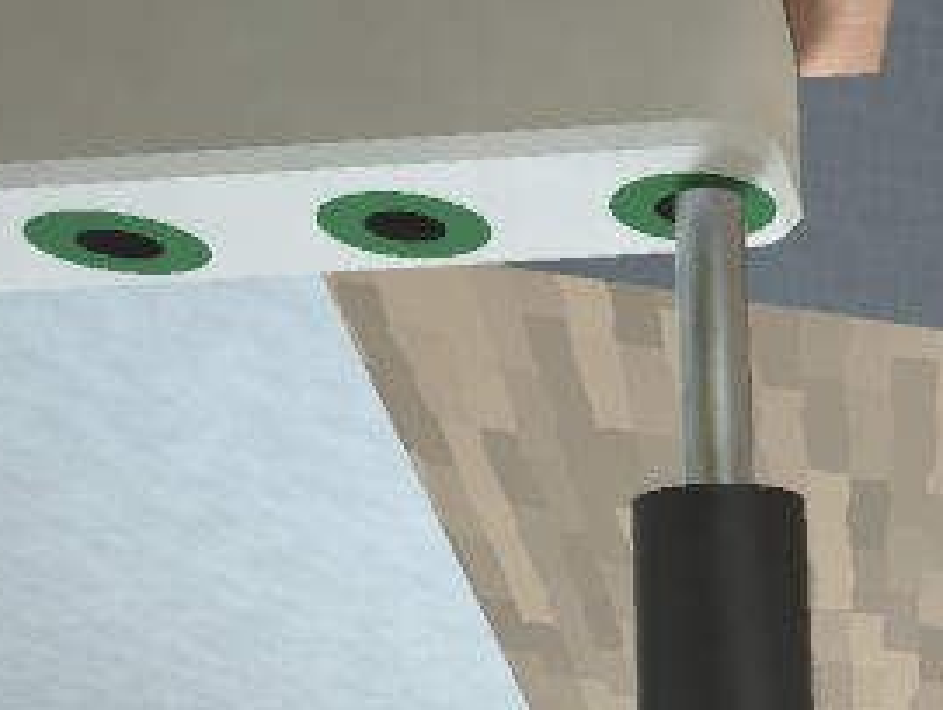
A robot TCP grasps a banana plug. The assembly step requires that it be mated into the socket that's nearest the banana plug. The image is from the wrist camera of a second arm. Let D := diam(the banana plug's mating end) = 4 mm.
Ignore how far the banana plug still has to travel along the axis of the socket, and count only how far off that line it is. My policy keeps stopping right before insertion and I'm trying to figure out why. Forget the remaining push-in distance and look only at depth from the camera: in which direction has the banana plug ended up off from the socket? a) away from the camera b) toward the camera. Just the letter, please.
b
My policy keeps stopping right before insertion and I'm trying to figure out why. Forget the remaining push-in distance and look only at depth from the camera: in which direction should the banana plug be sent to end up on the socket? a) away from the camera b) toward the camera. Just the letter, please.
a
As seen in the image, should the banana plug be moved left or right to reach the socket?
Left
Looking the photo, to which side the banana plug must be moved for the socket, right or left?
Left
